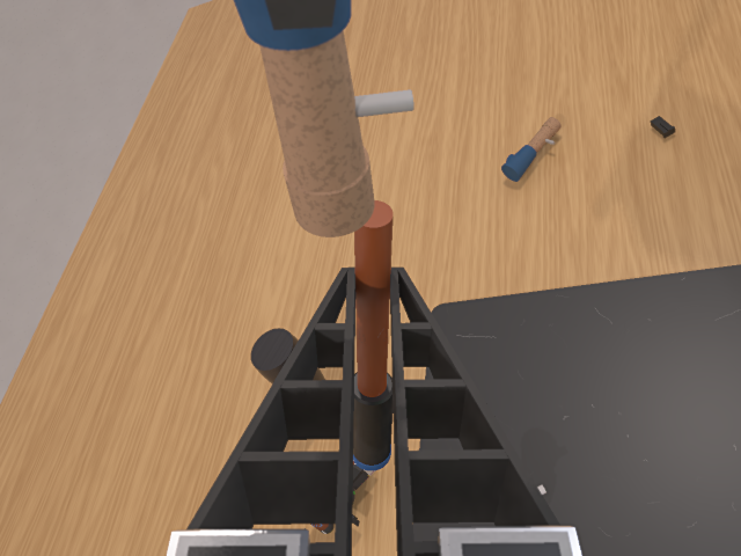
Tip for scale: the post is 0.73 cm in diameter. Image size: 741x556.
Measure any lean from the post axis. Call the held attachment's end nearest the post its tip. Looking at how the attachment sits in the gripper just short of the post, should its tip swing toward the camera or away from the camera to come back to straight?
Its tip should swing 4.3° toward the camera.
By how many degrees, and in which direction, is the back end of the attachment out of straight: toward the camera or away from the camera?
4.3°, toward the camera
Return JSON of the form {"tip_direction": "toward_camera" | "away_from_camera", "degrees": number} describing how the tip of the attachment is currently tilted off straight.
{"tip_direction": "away_from_camera", "degrees": 4.3}
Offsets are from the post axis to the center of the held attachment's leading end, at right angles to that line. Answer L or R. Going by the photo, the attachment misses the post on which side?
L
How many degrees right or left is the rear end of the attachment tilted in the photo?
5.3° left.
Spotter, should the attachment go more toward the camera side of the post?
No
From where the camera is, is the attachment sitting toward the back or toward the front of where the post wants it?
front
